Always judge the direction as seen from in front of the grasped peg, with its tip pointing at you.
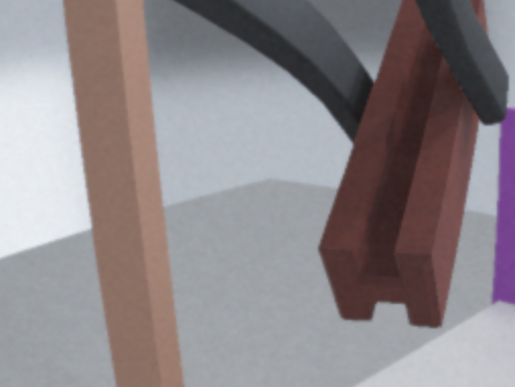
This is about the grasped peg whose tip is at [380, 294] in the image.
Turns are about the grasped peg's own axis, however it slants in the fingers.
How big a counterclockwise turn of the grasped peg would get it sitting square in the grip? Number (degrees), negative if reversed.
20
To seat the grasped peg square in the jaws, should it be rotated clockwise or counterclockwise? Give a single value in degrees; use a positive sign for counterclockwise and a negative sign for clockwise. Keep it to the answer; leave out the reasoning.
20
